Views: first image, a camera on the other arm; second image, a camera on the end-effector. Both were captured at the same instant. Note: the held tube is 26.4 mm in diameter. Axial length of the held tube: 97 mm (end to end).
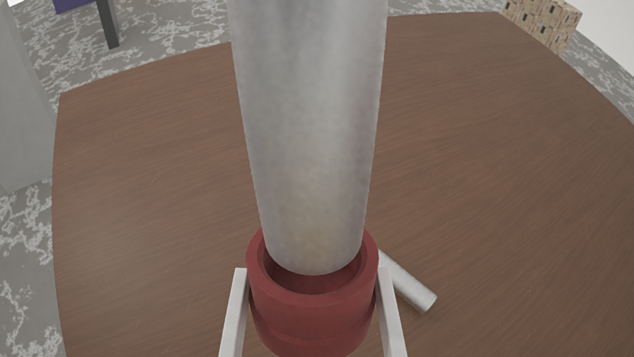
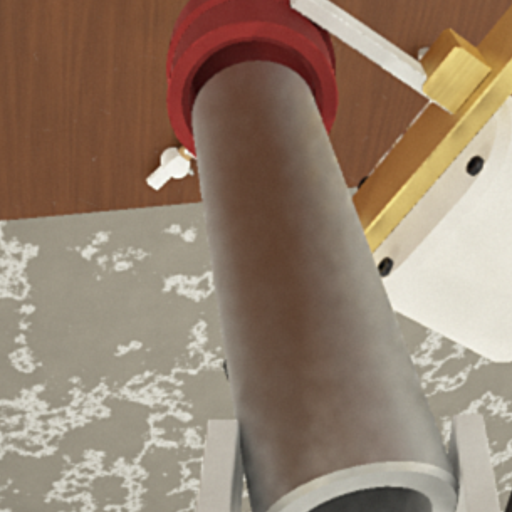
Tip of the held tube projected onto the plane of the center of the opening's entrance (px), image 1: (313, 251)
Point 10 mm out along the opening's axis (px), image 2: (253, 123)
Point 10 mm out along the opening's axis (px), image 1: (312, 225)
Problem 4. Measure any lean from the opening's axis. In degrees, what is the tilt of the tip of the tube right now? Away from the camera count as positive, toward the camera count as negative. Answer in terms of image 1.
+8°
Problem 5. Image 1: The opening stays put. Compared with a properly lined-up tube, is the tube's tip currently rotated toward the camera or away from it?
The tip is rotated 8° away from the camera.
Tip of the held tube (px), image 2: (253, 115)
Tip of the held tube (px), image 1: (313, 233)
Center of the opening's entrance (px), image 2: (252, 103)
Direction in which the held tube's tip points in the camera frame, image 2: [-0.22, -0.57, 0.79]
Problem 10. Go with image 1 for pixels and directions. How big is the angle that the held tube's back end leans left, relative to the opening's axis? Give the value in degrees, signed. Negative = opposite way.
1
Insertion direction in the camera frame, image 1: [-0.01, 0.83, 0.56]
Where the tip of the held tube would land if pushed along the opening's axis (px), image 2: (253, 102)
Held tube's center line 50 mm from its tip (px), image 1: (308, 53)
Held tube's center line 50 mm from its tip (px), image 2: (294, 275)
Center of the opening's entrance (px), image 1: (312, 251)
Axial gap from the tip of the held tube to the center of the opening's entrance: 6.9 mm
